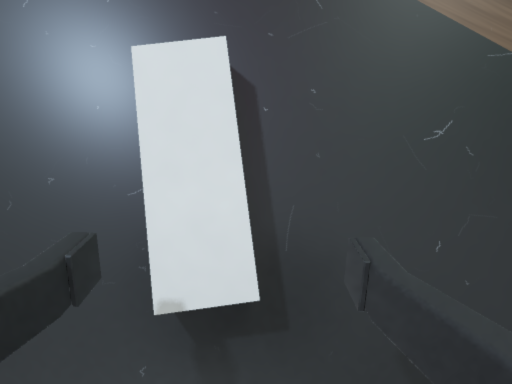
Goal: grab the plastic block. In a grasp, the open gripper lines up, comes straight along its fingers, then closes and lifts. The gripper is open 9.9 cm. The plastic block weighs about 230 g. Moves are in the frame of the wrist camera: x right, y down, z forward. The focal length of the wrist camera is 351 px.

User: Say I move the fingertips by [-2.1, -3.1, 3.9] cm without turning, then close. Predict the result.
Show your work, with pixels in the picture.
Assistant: Open fingertips: [93, 181] and [286, 185]
Their height above the table: 4.1 cm
Way in: clear.
Between the pads: nothing. They close 0.5 cm short of it.
Answer: The fingers miss it, and close on air.

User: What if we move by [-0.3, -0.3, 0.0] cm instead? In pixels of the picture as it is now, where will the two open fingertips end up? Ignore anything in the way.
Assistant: [92, 247] and [339, 252]

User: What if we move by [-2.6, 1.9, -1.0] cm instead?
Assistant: [16, 310] and [282, 314]

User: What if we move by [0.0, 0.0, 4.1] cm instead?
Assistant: [134, 241] and [325, 244]

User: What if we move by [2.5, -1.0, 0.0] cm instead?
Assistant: [162, 231] and [408, 235]

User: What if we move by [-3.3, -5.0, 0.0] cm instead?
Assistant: [17, 129] and [265, 135]

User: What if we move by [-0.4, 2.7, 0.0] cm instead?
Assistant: [88, 323] and [335, 326]

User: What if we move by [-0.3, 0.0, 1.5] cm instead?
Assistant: [107, 249] and [329, 253]
